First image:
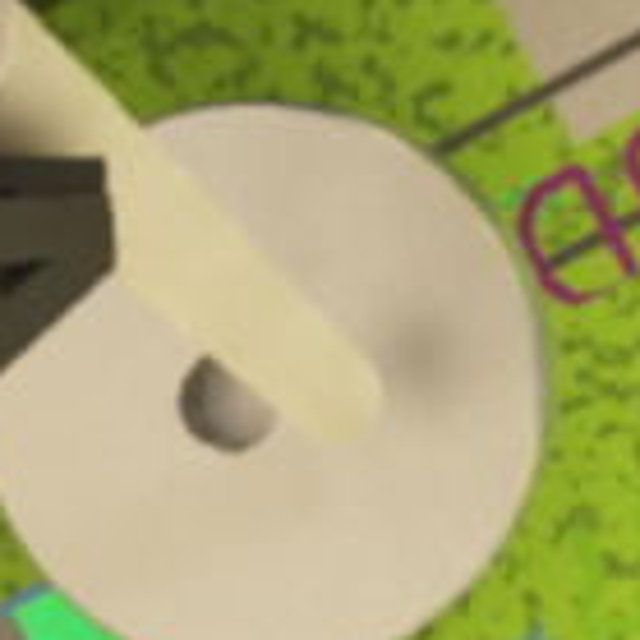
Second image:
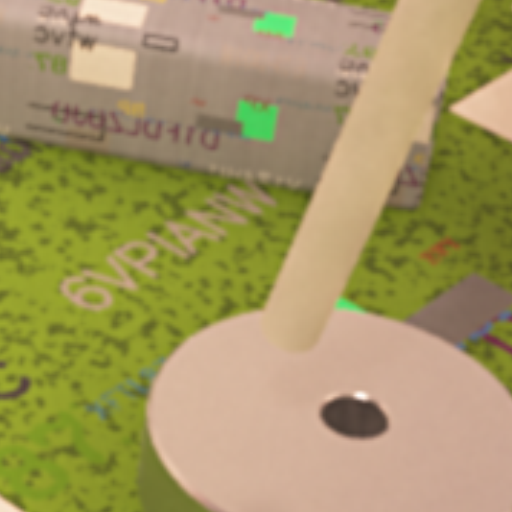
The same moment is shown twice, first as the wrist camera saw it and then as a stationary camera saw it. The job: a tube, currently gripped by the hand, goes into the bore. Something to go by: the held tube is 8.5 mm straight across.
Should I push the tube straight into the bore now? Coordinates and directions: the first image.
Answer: Not yet. Tilt the tube's tail end 15.6° toward the bottom of the picture, pivoting on its tip. Move the tube 14.4 mm left and 2.2 mm toward the bottom of the picture. Then guide it straight in.
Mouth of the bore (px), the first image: [227, 401]
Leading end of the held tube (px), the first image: [336, 396]
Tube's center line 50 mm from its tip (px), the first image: [195, 267]
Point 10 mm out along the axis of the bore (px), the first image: [204, 409]
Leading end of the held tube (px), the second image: [290, 327]
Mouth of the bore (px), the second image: [354, 415]
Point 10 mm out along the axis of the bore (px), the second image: [366, 361]
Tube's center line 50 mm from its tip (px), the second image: [407, 70]
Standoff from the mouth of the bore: 20.1 mm
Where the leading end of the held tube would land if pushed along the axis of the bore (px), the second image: [269, 440]
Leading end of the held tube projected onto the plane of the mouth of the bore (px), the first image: [374, 380]
